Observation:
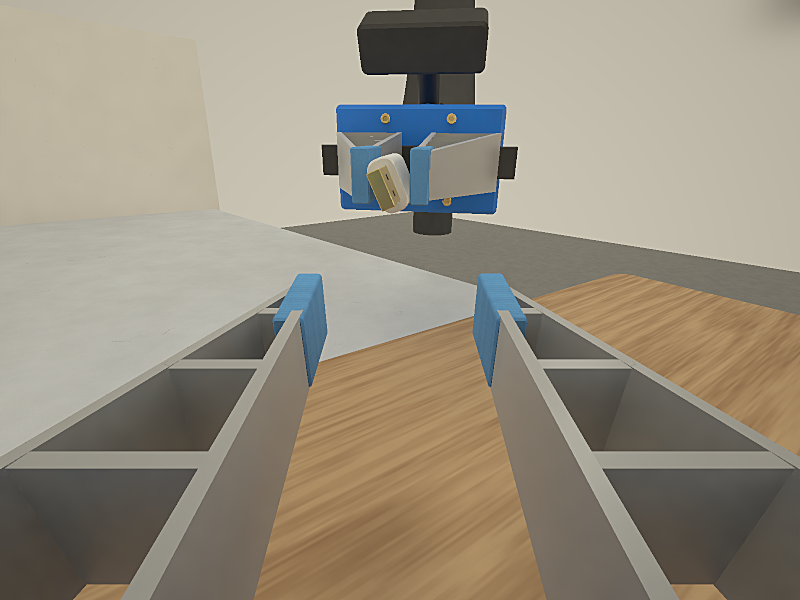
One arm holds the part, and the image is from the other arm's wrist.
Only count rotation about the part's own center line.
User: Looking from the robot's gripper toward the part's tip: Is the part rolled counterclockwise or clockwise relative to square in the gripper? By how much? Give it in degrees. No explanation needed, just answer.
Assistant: clockwise, 24°

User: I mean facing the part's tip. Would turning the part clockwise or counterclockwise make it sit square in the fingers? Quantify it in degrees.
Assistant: clockwise, 24°

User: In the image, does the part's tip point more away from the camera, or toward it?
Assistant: toward

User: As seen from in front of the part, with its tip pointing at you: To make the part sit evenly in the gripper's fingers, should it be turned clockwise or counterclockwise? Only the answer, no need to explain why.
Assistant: clockwise
